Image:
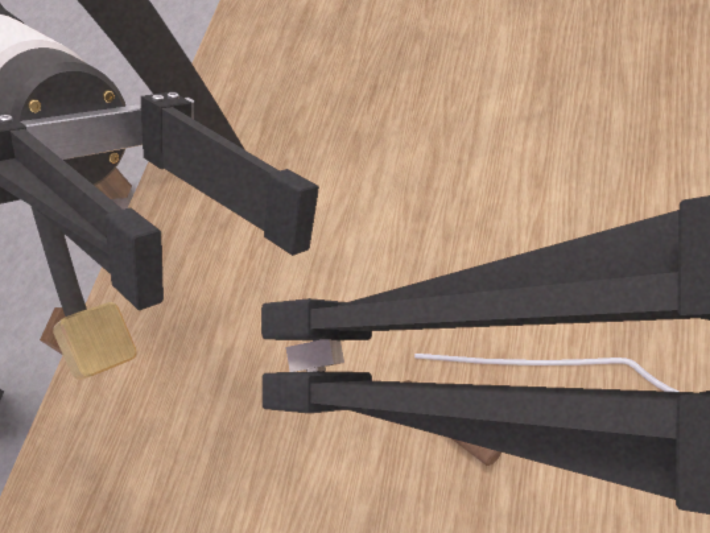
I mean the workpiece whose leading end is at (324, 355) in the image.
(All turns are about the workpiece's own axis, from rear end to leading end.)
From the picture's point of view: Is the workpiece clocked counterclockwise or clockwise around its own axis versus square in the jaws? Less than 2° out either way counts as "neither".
Counterclockwise
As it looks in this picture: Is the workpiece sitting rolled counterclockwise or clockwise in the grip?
Counterclockwise
